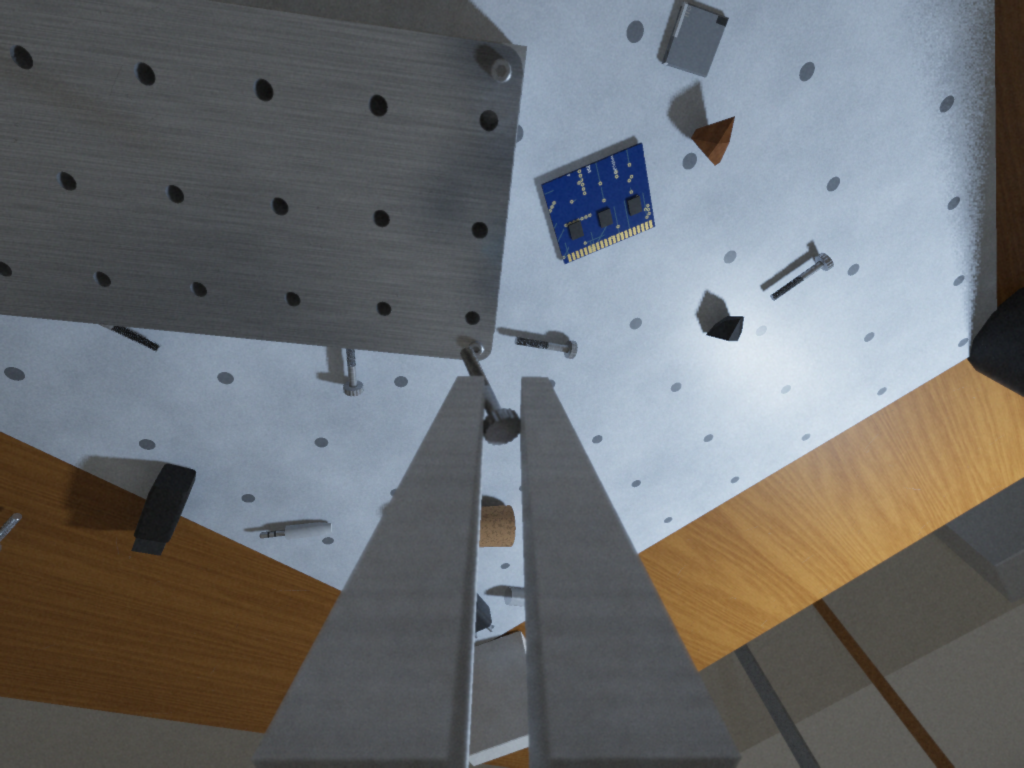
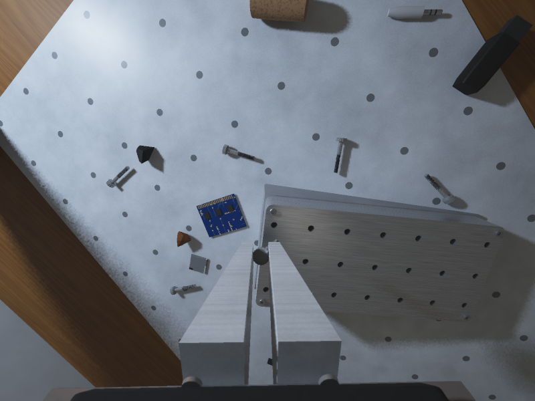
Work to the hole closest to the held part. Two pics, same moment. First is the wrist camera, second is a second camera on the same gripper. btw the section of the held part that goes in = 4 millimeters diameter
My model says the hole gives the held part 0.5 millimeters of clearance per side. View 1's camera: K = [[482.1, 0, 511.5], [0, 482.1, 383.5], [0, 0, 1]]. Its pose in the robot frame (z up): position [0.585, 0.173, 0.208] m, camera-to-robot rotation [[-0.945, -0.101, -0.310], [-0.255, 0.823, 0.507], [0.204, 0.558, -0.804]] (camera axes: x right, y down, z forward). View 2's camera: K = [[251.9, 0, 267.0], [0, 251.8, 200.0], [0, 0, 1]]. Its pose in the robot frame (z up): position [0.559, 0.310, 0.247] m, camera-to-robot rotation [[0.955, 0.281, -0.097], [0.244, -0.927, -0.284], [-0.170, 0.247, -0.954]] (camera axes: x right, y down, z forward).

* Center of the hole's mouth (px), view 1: (472, 318)
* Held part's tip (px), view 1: (466, 351)
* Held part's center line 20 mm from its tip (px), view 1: (488, 398)
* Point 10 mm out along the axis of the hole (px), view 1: (470, 332)
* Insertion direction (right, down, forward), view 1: [-0.01, -0.55, 0.83]
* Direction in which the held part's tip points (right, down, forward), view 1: [-0.34, -0.64, 0.69]
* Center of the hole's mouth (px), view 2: (274, 225)
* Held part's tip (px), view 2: (276, 242)
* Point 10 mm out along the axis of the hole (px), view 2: (274, 230)
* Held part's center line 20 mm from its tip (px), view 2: (266, 250)
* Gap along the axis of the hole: 26 mm
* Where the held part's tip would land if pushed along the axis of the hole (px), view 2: (274, 227)
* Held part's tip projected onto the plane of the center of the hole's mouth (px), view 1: (472, 312)

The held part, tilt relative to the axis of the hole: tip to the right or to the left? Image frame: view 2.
Right

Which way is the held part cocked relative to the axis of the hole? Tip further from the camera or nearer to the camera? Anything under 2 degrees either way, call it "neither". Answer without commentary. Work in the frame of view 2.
Further

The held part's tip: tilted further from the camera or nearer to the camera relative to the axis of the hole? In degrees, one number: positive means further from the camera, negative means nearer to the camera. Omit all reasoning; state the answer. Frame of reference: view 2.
12

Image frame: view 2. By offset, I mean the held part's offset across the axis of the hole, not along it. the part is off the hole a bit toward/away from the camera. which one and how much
away, 2 mm

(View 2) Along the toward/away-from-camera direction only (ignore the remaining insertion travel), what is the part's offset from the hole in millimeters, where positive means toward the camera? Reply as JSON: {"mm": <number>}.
{"mm": -2}

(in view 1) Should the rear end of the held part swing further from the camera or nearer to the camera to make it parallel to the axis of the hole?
Nearer

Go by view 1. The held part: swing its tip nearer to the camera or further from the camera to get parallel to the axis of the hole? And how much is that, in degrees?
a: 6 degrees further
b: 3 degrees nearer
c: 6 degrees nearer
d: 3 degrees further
a
